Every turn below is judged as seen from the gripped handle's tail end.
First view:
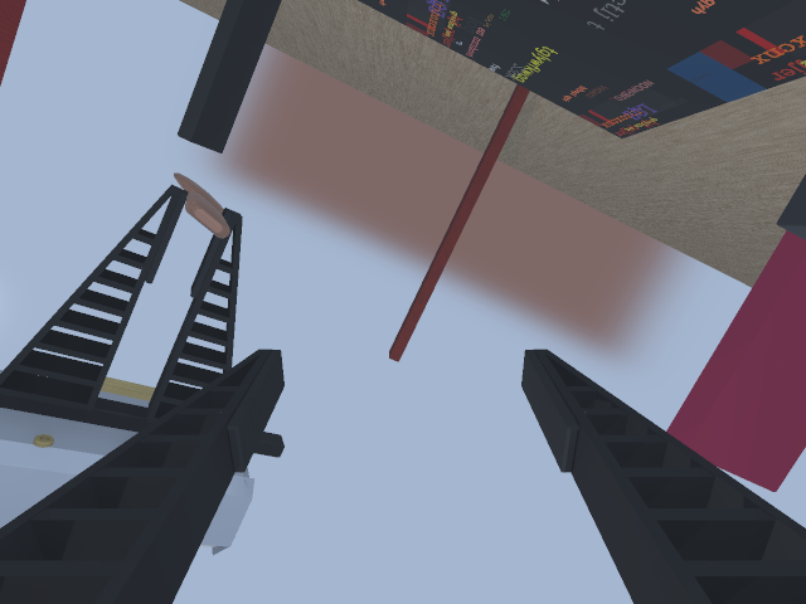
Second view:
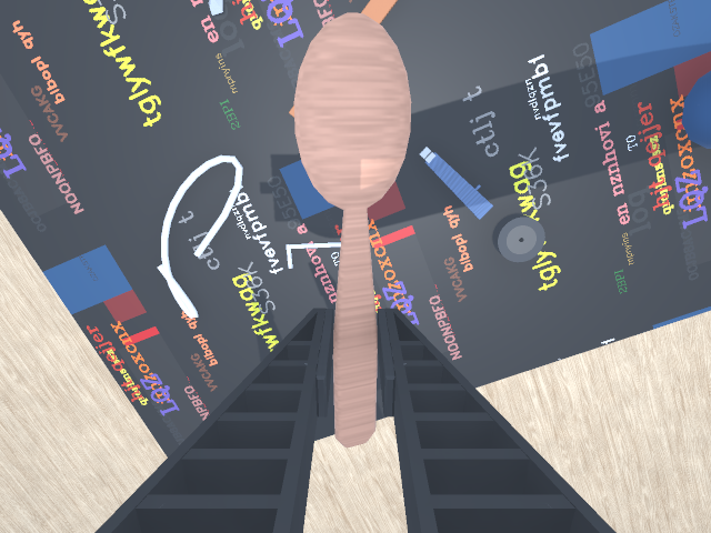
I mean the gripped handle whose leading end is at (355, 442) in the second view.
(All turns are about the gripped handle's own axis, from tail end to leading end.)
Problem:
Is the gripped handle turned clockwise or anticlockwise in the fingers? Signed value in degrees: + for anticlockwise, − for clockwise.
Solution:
19
